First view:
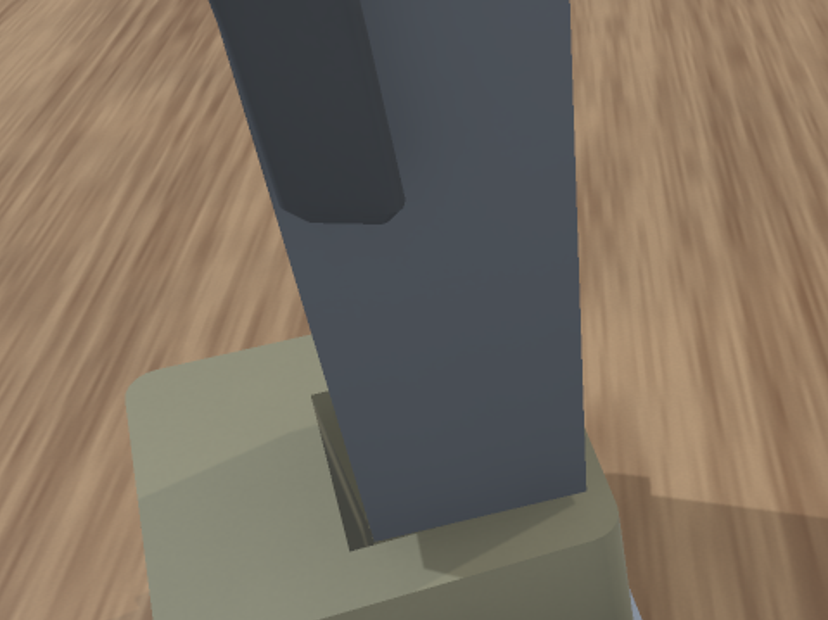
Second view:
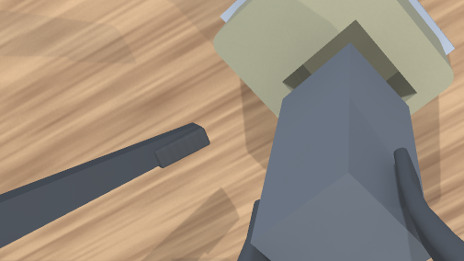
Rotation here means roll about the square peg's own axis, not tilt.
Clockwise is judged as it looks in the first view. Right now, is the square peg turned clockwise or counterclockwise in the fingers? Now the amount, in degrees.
Counterclockwise, 19 degrees
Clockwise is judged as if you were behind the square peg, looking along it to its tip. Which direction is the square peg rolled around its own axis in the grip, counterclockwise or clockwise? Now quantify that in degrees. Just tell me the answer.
Counterclockwise, 19 degrees
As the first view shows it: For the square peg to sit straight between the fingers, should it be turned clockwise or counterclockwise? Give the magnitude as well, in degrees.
Clockwise, 19 degrees
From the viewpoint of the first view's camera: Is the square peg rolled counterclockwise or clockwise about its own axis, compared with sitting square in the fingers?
Counterclockwise
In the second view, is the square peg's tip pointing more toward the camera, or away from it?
Away
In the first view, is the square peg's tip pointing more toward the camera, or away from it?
Away
